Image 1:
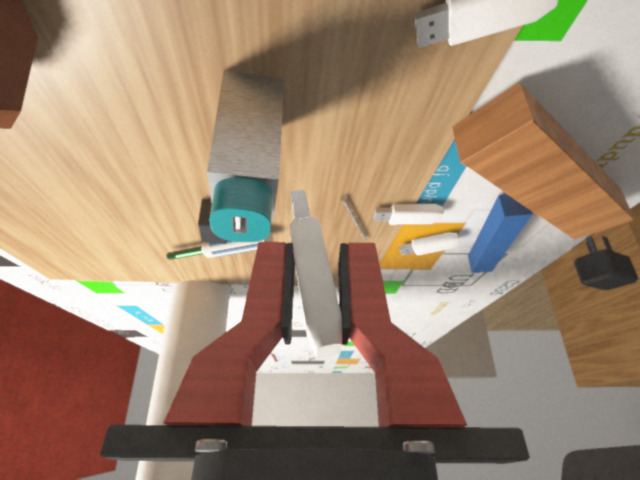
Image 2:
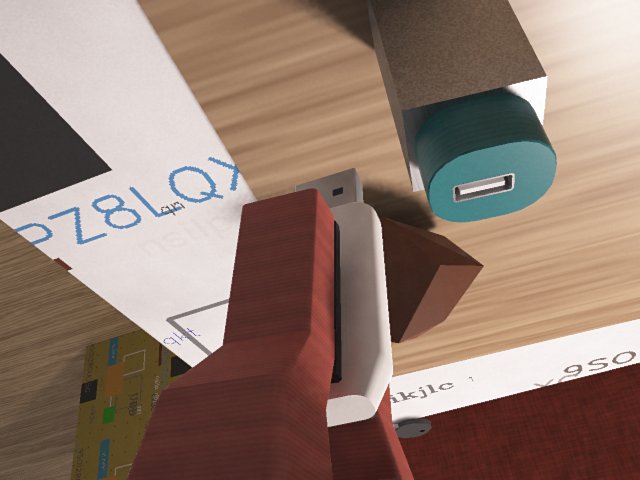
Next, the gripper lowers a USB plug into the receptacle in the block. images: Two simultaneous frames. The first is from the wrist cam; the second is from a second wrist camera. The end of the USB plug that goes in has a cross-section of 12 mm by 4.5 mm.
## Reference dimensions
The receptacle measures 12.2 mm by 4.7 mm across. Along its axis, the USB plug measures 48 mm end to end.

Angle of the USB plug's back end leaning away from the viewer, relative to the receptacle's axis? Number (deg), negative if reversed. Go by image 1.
-5
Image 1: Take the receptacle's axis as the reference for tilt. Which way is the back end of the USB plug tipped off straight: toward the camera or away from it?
The back end is tipped toward the camera.
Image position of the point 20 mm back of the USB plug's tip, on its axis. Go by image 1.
(309, 255)
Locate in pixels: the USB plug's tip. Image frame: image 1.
(298, 202)
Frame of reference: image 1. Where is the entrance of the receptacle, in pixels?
(239, 225)
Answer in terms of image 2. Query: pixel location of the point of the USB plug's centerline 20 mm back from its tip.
(328, 261)
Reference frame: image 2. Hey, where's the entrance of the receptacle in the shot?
(483, 187)
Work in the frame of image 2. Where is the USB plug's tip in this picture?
(328, 184)
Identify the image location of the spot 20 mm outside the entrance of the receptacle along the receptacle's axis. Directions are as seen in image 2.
(510, 263)
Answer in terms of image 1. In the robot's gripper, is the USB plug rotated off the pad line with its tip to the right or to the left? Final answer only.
left
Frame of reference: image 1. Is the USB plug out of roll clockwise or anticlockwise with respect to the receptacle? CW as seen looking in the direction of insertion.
anticlockwise
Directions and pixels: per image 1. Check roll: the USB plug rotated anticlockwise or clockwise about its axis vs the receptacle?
anticlockwise
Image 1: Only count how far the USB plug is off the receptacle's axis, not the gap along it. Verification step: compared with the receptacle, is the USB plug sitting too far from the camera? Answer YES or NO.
NO
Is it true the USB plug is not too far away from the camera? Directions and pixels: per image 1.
Yes
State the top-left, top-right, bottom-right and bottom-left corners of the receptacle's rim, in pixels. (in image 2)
(454, 187), (512, 174), (511, 188), (455, 201)
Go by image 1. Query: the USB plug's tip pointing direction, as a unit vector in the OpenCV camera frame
[-0.19, -0.85, 0.49]
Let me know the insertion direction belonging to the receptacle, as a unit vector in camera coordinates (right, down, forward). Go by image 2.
[-0.11, -0.79, 0.61]
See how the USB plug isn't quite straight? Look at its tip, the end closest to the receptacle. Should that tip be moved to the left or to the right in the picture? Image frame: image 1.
Right
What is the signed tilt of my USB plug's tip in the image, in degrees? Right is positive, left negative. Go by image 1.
-10°
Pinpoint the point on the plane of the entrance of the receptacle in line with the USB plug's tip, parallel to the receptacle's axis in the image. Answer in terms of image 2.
(324, 158)
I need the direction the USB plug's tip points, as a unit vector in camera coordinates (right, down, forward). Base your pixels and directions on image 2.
[0.01, -0.70, 0.72]
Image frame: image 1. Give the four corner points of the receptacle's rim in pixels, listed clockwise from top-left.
(233, 216), (245, 217), (245, 232), (234, 231)
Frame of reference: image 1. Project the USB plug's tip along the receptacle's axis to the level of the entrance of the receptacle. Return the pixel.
(298, 184)
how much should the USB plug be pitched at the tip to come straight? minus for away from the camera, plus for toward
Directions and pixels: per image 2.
+10°
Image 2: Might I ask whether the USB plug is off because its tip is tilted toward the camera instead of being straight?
No
